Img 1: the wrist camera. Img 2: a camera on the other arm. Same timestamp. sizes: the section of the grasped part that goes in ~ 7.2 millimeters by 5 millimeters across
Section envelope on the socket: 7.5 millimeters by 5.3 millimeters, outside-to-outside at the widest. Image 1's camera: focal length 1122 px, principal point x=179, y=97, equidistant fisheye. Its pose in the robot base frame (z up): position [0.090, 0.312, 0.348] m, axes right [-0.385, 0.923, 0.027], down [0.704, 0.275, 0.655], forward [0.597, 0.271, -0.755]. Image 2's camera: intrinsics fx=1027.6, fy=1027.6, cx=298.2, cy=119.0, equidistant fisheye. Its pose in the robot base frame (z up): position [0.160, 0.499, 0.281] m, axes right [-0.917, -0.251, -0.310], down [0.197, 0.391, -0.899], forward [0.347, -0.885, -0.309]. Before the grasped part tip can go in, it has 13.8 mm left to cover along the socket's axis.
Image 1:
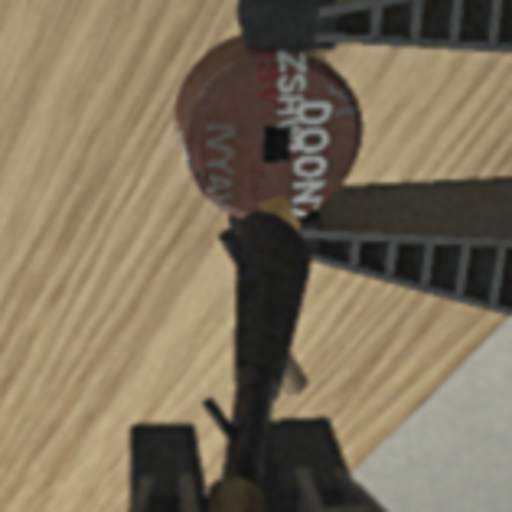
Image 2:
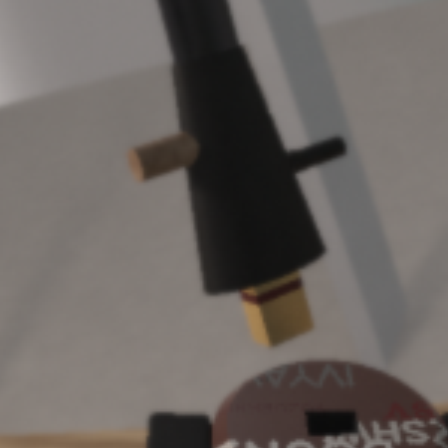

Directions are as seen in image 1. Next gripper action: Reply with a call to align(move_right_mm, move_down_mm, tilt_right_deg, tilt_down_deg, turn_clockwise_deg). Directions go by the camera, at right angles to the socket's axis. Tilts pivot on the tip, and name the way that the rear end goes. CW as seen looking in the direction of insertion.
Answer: align(2.8, -7.4, 18, -16, 28)
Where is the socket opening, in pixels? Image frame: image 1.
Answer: x=277, y=143
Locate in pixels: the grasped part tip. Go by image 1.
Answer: x=279, y=212
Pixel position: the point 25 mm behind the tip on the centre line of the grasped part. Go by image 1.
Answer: x=266, y=315
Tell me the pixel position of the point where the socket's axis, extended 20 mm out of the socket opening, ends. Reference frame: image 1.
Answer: x=306, y=187
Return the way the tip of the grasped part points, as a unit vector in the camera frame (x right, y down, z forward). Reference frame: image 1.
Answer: [0.16, -0.58, 0.80]
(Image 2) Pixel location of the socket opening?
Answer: x=332, y=422
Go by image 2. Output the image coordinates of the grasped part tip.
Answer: x=284, y=335
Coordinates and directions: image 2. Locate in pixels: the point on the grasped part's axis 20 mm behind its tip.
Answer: x=246, y=197
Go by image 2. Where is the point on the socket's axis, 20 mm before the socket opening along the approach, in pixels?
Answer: x=344, y=310
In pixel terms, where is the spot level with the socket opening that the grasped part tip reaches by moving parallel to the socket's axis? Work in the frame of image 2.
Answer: x=278, y=411
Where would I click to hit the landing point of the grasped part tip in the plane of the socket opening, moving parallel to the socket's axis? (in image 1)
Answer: x=261, y=181
